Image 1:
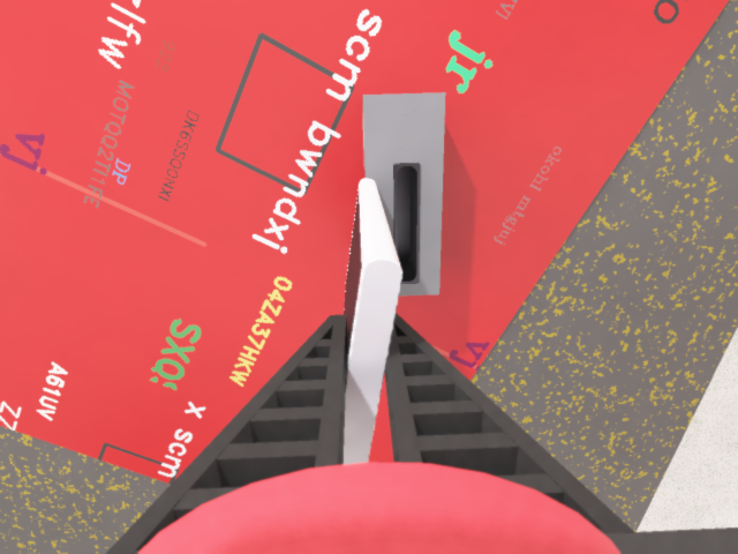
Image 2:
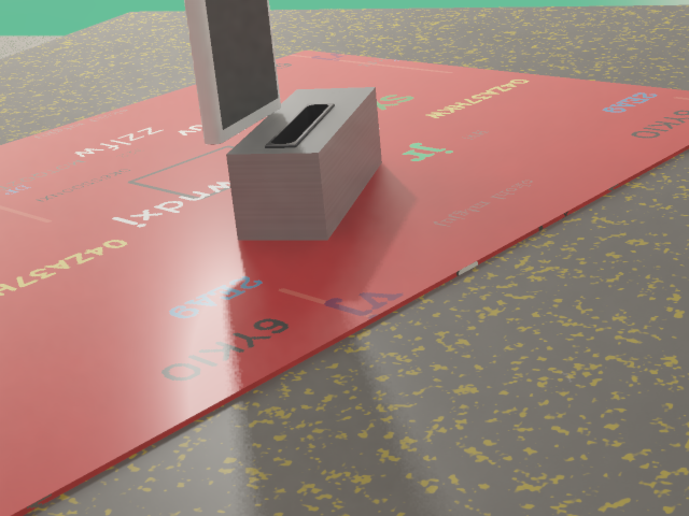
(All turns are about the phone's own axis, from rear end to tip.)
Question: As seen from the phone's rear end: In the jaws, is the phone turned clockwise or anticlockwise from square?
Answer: clockwise

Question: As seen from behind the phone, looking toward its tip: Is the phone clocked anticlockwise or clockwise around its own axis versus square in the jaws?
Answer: clockwise

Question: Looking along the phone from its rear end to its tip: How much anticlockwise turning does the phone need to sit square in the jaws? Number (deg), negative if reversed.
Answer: 10.0

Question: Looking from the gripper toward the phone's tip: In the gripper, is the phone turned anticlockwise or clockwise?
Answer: clockwise
